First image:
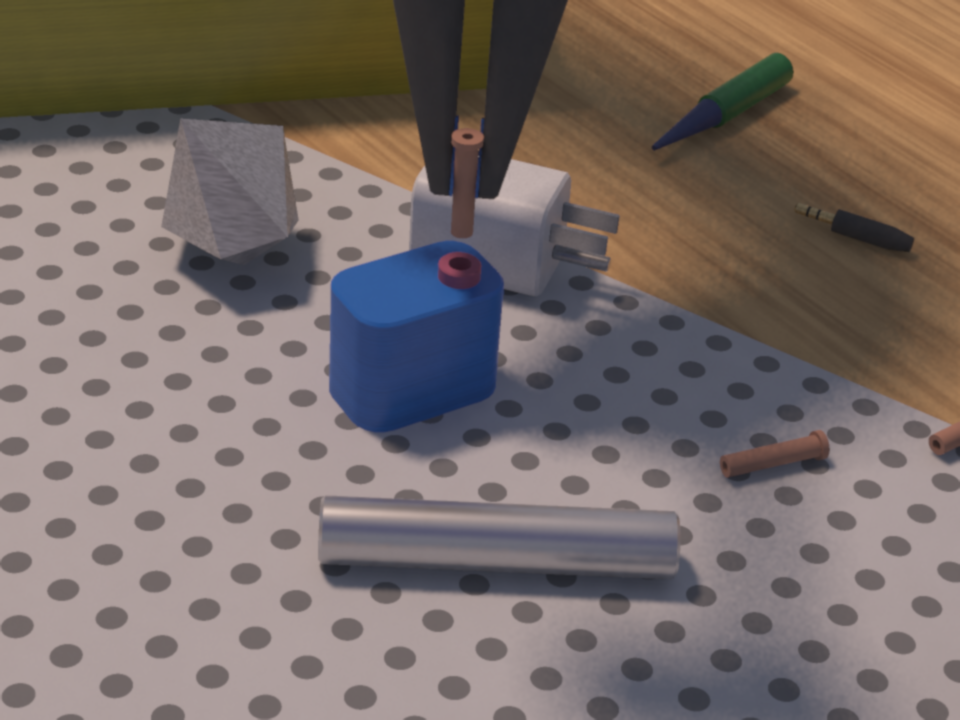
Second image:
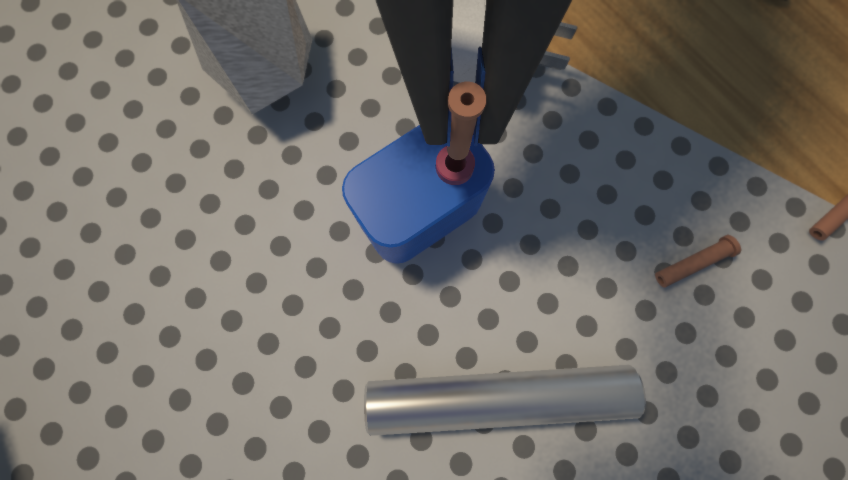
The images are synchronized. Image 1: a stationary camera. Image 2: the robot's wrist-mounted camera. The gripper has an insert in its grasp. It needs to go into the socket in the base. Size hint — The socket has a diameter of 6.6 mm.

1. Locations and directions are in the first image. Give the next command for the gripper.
It's lined up and straight, so push it straight in.
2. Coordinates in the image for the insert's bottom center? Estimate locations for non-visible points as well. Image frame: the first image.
(461, 232)
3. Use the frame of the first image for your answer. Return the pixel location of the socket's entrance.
(460, 263)
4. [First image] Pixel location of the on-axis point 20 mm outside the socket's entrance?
(463, 204)
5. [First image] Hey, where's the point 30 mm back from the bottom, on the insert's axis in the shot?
(467, 139)
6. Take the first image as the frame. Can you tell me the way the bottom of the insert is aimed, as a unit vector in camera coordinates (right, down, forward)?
[-0.06, 0.79, 0.61]
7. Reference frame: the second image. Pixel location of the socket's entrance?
(455, 162)
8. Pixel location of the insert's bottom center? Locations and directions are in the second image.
(457, 149)
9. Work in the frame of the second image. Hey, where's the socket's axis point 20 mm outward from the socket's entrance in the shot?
(460, 136)
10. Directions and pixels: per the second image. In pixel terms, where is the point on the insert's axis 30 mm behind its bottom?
(466, 101)
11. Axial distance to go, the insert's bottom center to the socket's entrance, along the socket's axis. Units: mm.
10.6 mm
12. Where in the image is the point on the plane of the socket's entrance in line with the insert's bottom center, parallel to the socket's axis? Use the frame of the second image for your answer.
(455, 162)
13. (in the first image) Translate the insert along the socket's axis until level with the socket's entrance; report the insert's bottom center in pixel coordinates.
(459, 263)
